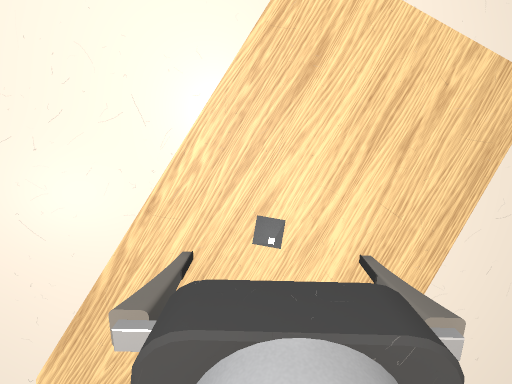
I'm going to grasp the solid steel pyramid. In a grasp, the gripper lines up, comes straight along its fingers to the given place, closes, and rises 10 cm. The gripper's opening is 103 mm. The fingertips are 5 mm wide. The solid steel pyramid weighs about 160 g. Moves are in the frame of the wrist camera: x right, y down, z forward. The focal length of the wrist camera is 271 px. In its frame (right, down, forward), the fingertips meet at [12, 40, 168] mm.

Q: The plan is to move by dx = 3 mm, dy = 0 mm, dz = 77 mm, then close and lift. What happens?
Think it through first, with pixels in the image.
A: Open fingertips: [216, 235] and [330, 237]
Their height above the table: 24 mm
Way in: clear.
The fingers overlap it by 25 mm from their tips.
Width at the pads: 19 mm
Once gripped, the pads press on it about 15° from head-on.
Weight: about 160 g
Center of mass: [269, 234]
The pads can hold that.
Answer: It's held firmly, and lifts cleanly.

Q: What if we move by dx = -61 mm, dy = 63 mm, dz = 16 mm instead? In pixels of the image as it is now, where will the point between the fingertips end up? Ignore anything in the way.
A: [185, 343]

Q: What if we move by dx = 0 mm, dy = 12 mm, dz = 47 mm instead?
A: [271, 257]
